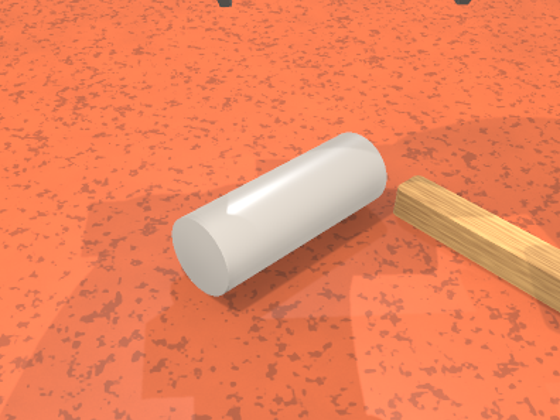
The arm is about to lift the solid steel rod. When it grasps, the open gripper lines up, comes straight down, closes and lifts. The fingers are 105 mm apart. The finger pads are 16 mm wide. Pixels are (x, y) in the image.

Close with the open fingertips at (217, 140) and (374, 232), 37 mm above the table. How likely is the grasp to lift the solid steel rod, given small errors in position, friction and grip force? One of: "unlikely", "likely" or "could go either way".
unlikely
